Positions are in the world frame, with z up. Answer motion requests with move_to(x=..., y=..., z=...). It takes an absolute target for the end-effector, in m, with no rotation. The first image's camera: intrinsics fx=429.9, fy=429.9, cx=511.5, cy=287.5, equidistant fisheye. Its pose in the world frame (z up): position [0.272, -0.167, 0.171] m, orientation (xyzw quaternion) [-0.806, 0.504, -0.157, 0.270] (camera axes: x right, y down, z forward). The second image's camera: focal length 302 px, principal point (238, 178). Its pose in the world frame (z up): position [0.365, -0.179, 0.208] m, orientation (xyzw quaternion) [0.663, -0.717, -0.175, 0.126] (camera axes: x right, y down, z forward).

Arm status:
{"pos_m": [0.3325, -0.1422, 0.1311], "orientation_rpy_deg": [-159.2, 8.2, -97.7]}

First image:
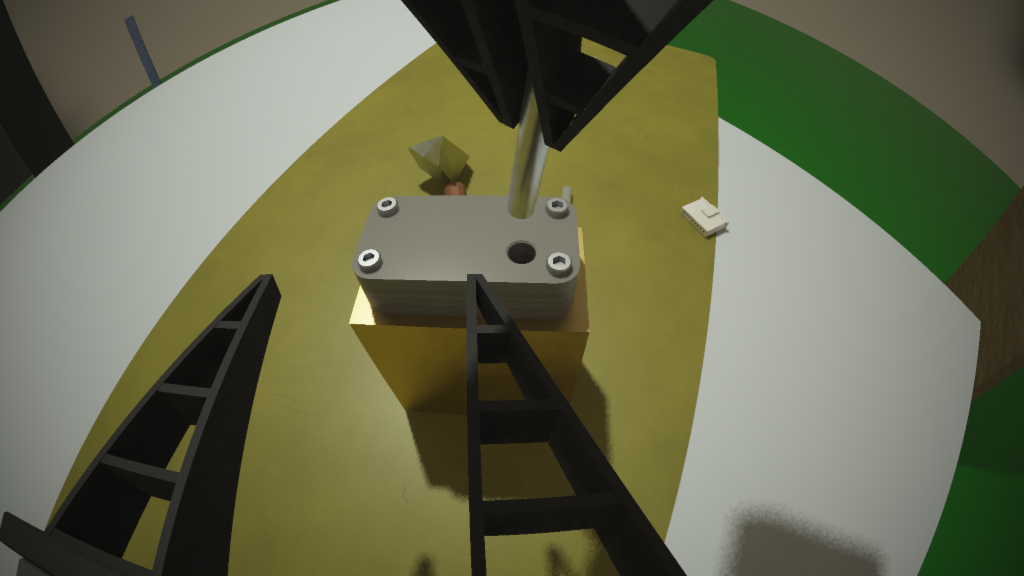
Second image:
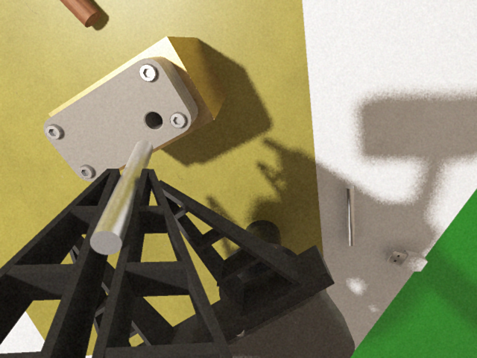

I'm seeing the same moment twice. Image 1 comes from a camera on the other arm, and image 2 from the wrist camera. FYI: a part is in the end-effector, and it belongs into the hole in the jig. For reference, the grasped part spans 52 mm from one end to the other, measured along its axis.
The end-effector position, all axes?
[0.3325, -0.1422, 0.1311]
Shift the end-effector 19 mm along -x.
move_to(x=0.3135, y=-0.1422, z=0.1311)
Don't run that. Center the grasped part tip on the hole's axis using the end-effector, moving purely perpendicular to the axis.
move_to(x=0.3373, y=-0.1402, z=0.1311)
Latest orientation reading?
[-159.2, 8.2, -97.7]
